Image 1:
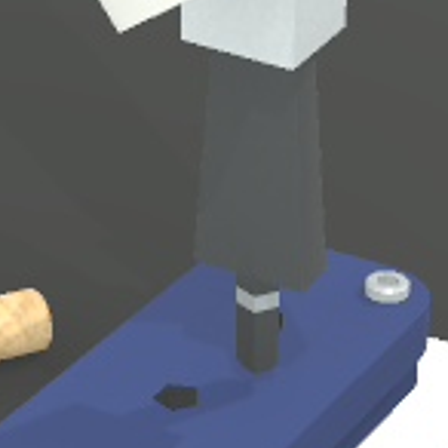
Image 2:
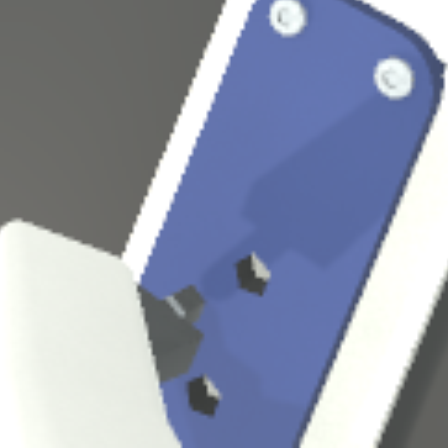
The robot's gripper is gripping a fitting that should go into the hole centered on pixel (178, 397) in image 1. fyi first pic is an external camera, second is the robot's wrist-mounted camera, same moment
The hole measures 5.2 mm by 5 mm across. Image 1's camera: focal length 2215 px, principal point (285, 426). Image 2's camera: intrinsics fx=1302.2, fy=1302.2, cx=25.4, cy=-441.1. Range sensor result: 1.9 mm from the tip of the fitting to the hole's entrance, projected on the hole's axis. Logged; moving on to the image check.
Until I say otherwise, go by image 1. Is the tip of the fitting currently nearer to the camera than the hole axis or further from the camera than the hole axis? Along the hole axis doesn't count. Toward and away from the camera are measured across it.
further
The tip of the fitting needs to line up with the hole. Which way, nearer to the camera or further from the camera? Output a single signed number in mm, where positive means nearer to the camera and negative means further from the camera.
+3.4
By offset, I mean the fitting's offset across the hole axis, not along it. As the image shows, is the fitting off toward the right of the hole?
Yes
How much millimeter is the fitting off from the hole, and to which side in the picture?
8.2 mm to the right
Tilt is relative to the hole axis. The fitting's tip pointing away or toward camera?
away
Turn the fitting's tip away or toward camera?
toward
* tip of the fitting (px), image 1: (257, 365)
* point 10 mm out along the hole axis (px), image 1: (178, 313)
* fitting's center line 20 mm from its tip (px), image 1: (260, 199)
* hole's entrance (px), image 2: (252, 275)
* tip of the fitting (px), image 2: (193, 300)
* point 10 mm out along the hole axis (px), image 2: (224, 296)
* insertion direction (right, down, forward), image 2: [0.51, 0.19, 0.84]
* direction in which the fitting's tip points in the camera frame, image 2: [0.51, 0.25, 0.83]
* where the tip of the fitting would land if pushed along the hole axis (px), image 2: (199, 296)
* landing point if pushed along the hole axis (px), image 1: (257, 380)
